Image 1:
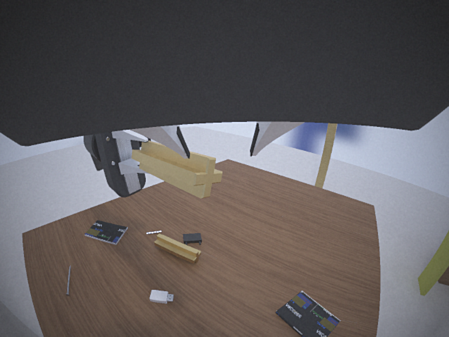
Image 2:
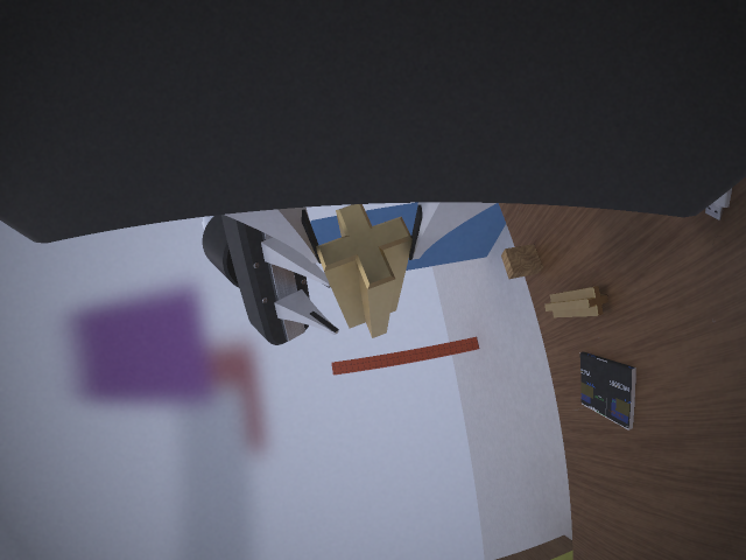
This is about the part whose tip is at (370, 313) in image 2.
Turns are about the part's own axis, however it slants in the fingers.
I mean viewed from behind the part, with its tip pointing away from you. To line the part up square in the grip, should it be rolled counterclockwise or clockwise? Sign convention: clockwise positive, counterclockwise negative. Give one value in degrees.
19
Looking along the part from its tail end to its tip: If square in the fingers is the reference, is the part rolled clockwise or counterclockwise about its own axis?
Counterclockwise
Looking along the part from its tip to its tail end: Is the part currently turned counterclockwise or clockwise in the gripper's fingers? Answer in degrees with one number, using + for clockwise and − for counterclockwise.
19
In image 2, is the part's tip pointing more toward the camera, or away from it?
Away
